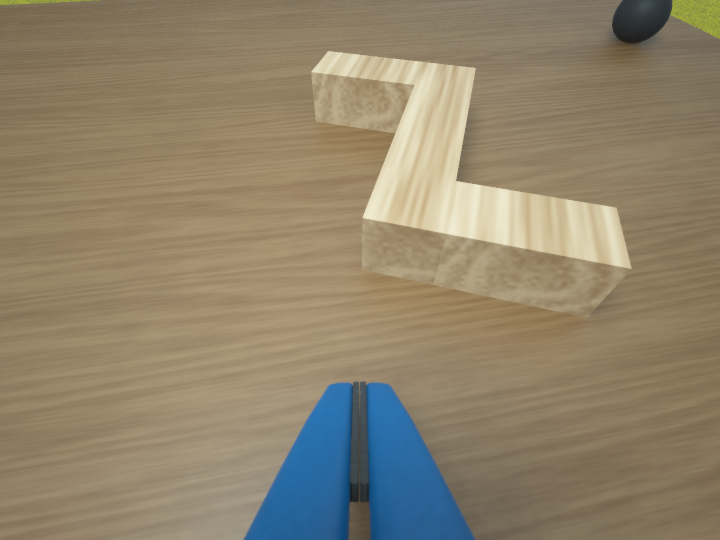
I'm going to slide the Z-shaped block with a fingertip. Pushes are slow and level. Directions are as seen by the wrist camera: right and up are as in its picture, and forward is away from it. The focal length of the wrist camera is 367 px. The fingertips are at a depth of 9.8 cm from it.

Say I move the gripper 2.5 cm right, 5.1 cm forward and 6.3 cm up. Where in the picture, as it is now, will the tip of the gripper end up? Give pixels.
(421, 192)

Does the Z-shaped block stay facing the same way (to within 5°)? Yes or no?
Yes
